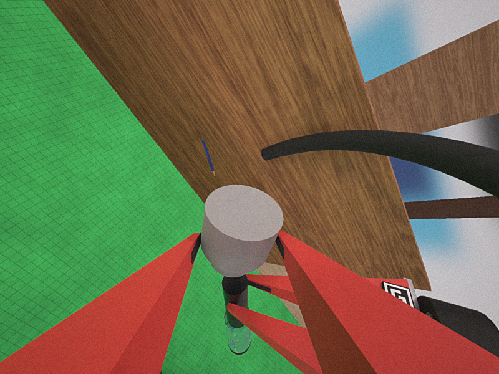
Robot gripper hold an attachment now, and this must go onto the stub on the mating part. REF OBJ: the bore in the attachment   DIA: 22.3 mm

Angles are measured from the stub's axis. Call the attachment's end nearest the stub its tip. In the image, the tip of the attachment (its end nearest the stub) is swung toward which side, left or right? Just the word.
left

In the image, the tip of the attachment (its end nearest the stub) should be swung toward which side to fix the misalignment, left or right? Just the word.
right

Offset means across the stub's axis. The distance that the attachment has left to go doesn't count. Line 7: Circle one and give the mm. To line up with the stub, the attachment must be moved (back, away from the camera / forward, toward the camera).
Forward, toward the camera, 5 mm

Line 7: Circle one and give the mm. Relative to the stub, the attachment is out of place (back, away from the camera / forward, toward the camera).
Back, away from the camera, 5 mm
